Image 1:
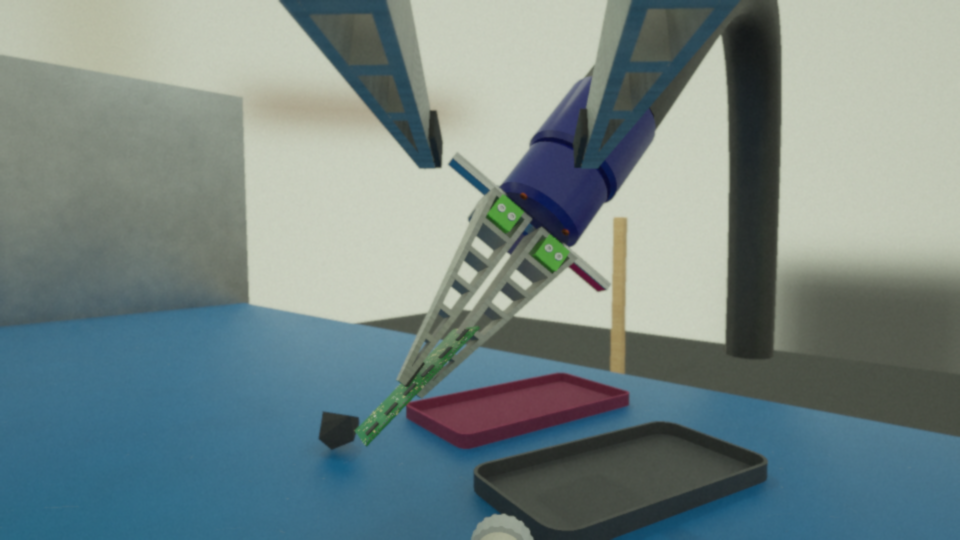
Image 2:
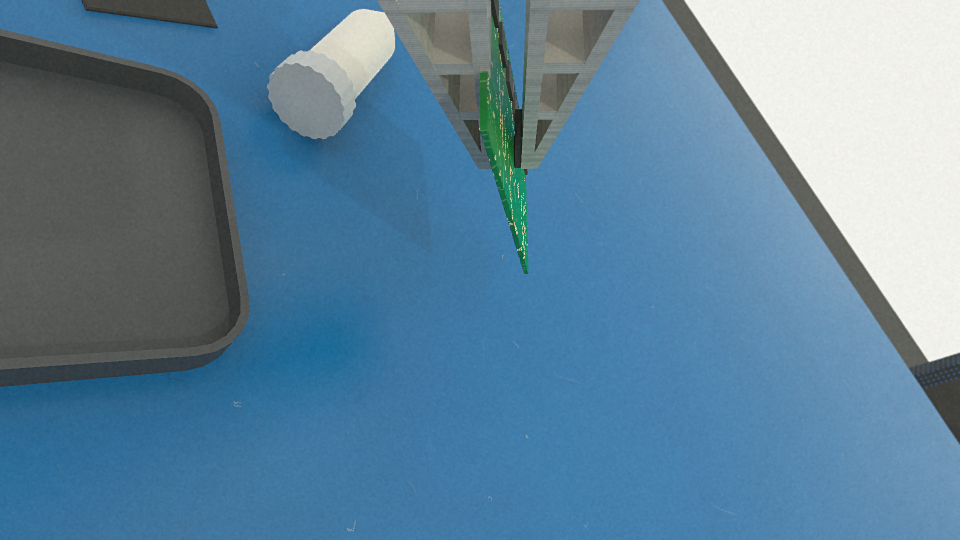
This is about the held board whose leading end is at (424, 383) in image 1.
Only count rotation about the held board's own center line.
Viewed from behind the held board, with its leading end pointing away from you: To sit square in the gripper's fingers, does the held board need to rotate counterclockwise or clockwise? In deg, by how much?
8° clockwise
